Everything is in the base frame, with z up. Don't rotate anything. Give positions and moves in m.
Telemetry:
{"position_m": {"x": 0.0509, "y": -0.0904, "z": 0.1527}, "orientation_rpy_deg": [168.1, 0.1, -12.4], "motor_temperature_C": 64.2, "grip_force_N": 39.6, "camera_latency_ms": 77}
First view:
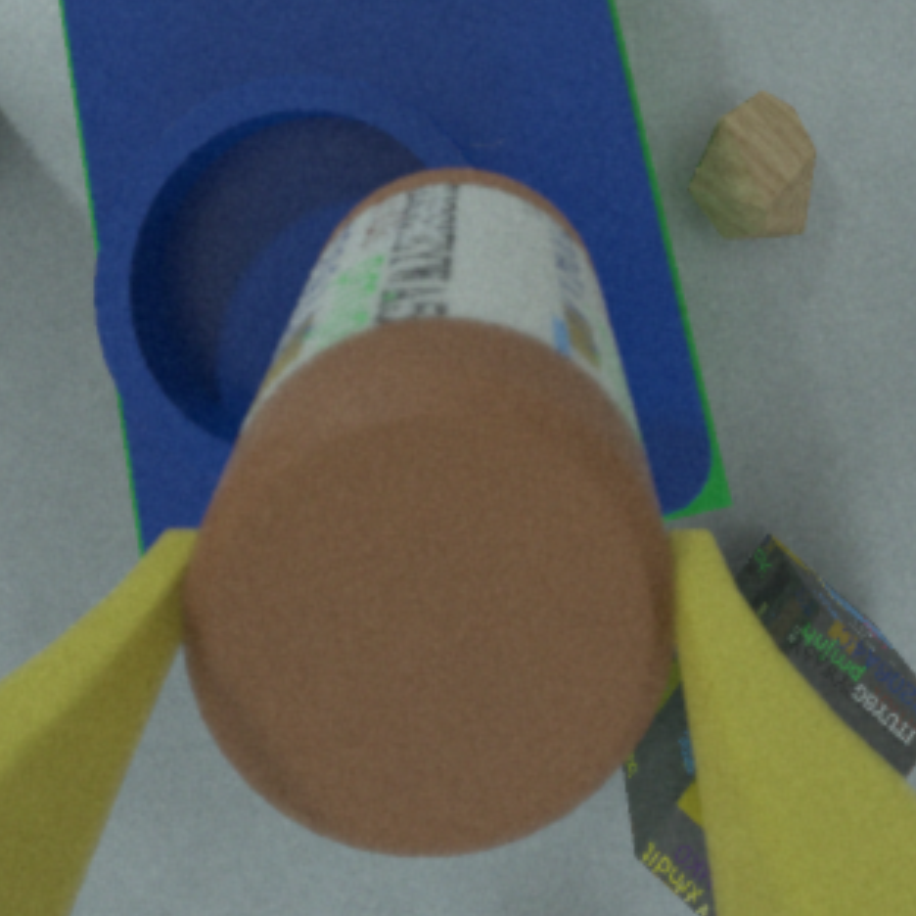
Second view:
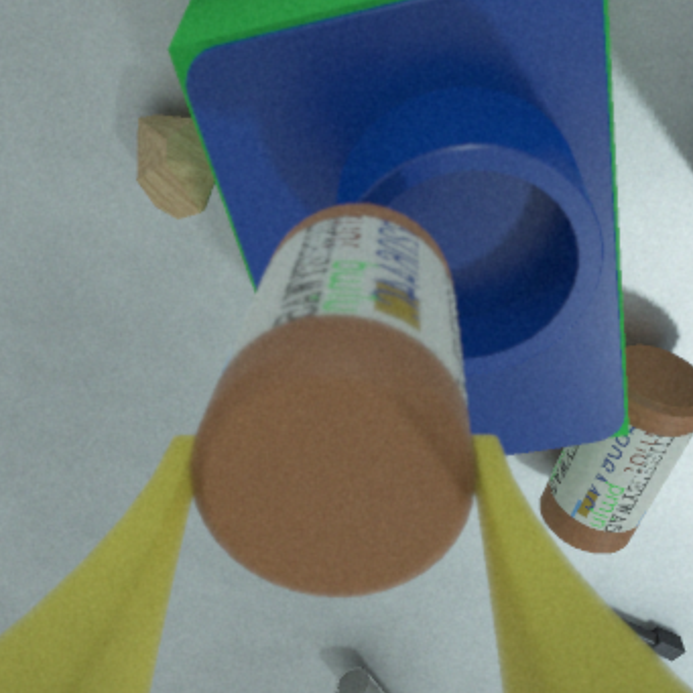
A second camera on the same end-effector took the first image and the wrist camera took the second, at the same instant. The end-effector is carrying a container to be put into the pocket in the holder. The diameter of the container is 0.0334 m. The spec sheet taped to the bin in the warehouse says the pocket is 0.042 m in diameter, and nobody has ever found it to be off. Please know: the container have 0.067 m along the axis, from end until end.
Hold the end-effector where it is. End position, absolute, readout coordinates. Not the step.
{"x": 0.0509, "y": -0.0904, "z": 0.1527}

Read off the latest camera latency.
77 ms
